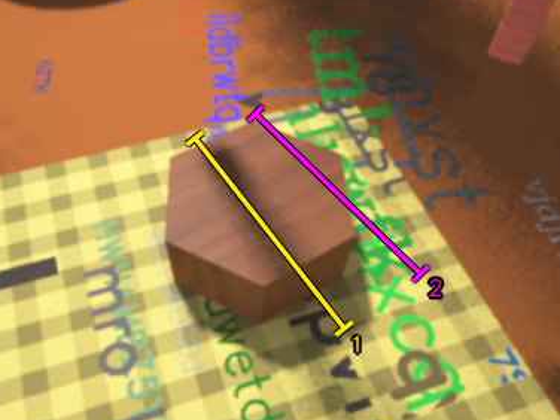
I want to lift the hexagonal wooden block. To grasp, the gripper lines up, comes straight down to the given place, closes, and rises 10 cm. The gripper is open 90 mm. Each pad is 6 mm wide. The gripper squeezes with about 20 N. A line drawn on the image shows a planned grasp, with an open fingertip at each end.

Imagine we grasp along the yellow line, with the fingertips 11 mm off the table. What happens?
It's held firmly, and lifts cleanly.
